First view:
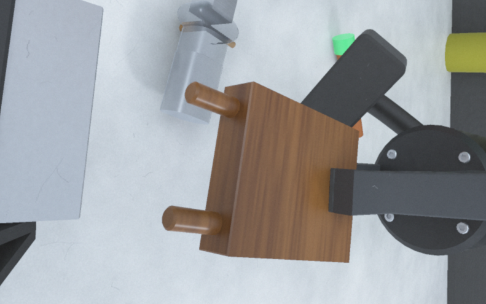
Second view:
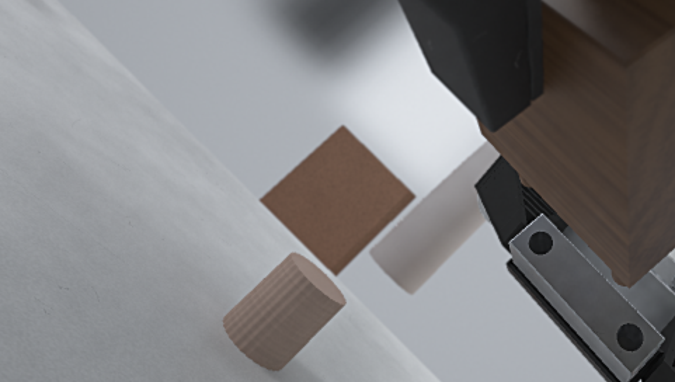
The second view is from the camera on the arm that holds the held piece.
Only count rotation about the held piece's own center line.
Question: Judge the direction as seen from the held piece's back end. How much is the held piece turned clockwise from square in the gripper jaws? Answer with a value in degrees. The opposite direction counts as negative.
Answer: 3
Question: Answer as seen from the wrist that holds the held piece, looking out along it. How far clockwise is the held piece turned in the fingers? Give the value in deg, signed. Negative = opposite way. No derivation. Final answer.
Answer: 3
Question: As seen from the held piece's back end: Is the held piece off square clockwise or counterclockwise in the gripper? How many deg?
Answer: Clockwise, 3°
